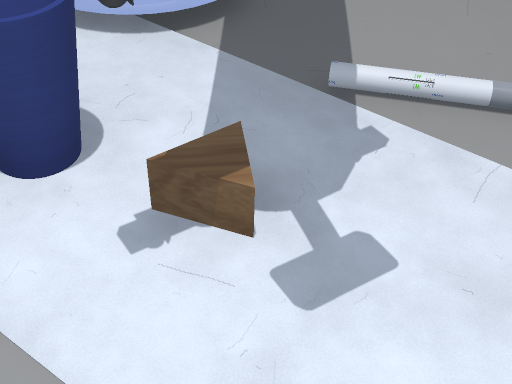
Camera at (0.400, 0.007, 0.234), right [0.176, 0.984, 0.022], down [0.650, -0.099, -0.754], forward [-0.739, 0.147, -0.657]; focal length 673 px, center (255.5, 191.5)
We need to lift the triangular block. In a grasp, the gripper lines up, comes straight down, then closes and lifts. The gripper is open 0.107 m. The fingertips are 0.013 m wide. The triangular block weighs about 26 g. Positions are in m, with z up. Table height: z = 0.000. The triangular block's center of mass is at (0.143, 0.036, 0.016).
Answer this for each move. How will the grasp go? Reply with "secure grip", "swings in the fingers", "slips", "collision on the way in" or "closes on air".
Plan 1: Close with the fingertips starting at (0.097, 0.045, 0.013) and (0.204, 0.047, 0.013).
secure grip
